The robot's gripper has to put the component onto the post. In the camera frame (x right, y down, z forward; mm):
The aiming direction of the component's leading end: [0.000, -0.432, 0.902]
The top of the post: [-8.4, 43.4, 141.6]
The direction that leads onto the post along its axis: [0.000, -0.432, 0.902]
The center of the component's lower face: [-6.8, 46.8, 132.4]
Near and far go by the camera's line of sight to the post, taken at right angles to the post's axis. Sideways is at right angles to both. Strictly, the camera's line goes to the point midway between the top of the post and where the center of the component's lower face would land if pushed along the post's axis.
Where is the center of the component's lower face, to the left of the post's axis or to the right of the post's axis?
right
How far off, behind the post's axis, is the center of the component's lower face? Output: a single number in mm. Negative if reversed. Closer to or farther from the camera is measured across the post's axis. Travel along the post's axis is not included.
-1.1
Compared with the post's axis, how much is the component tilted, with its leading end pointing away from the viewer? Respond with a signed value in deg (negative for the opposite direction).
0
